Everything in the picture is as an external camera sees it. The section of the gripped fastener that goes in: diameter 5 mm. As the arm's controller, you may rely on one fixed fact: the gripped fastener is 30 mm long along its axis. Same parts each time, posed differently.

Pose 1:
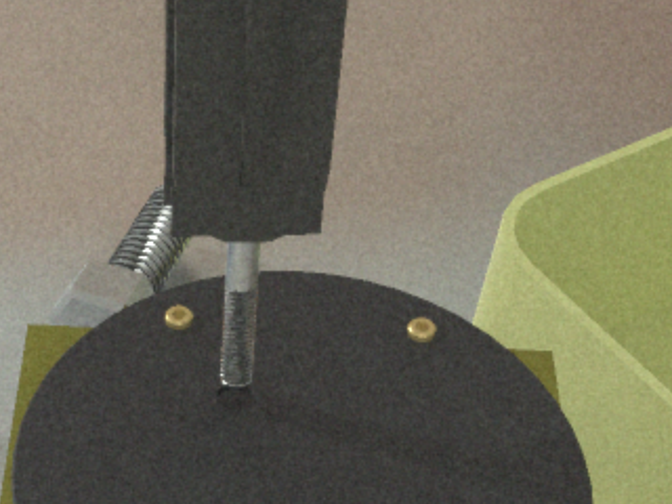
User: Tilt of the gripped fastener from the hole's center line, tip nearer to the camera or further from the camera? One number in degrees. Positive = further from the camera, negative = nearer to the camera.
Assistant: -20

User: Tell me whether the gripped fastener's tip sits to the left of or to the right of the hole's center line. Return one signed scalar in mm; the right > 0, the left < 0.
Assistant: 0

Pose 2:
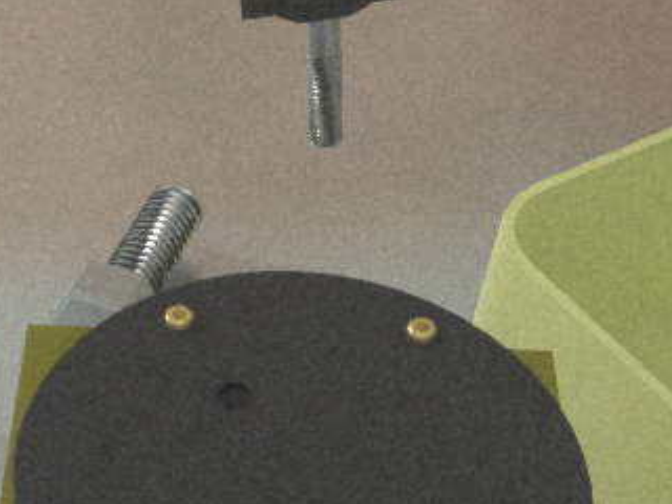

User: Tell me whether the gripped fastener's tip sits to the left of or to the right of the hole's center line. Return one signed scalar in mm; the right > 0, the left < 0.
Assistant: 9

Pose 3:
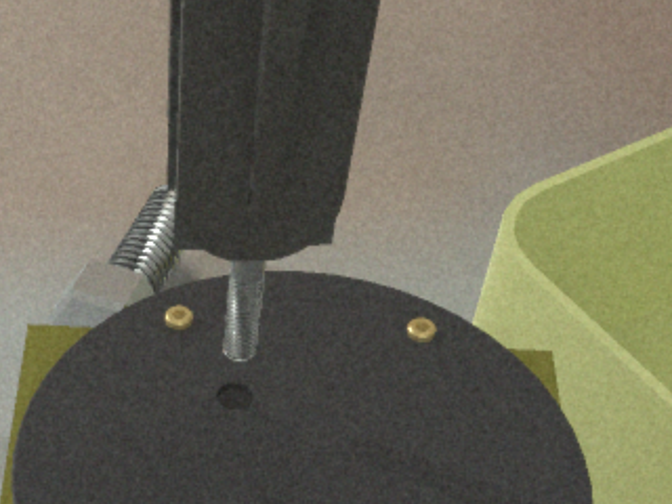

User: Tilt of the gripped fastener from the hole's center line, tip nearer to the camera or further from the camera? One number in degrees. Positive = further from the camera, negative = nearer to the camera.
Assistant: 0

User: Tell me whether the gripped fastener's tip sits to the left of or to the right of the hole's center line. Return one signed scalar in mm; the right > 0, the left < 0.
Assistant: 0

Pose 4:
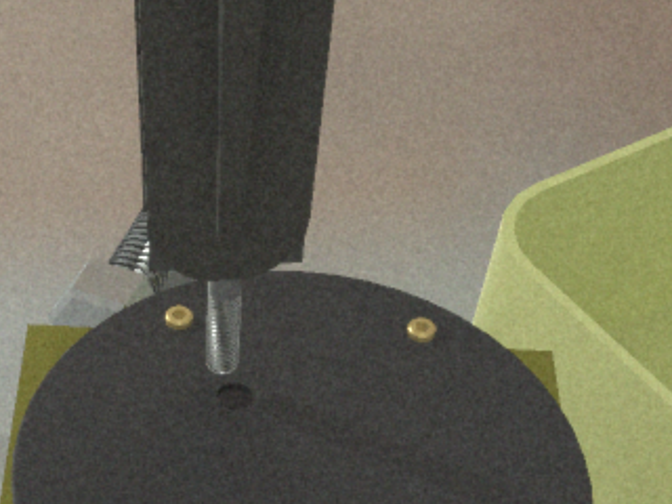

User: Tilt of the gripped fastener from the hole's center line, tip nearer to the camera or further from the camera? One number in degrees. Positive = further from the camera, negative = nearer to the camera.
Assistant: 1

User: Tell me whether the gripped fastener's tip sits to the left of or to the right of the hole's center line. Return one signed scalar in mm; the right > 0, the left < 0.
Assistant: -2

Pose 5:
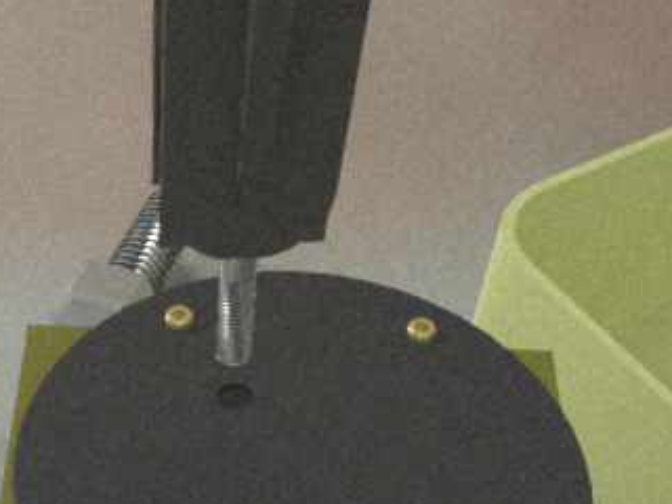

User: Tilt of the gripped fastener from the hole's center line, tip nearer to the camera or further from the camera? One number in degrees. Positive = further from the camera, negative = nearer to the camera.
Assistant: -1

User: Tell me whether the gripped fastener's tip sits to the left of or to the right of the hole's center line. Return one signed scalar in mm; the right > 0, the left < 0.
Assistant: -1

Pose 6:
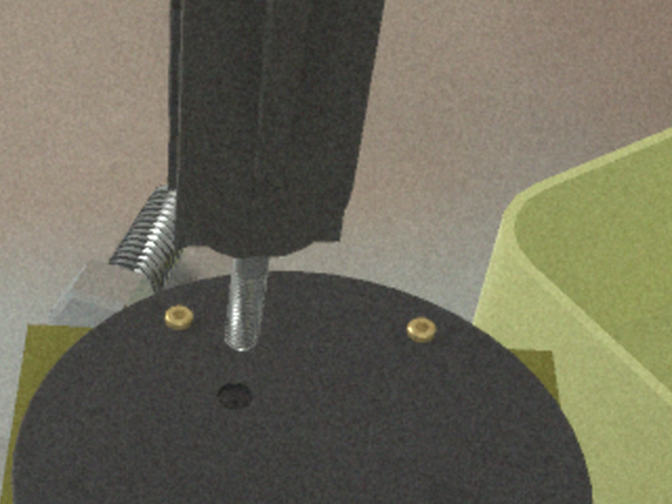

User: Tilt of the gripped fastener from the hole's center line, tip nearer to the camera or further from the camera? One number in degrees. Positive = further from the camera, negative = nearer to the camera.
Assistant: 6

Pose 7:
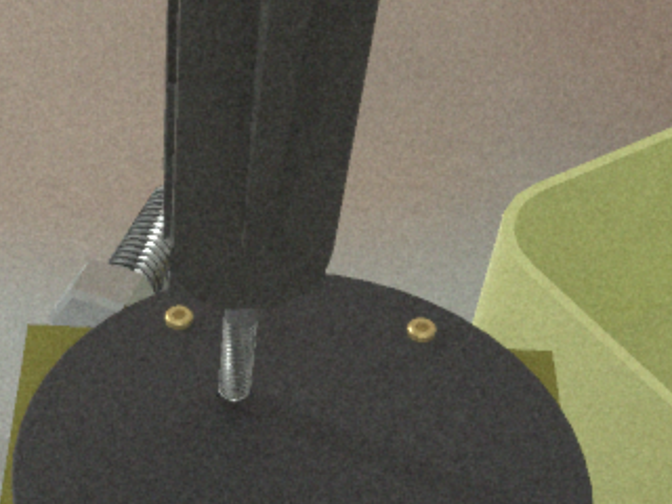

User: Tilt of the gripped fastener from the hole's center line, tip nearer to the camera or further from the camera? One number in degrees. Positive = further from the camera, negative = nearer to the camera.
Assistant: 0

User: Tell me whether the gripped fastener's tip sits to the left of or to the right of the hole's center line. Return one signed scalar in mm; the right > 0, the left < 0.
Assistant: 0

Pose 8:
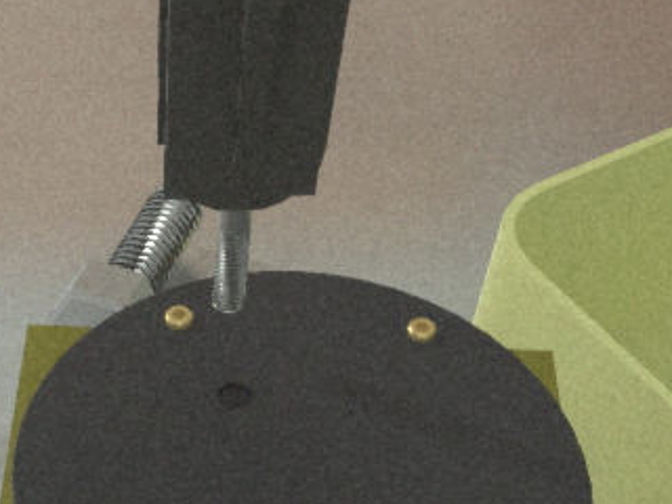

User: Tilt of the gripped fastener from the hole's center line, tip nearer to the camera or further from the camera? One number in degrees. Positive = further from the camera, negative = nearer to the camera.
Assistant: 0

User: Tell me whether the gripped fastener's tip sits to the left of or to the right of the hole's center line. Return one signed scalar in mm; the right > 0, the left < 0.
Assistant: -2
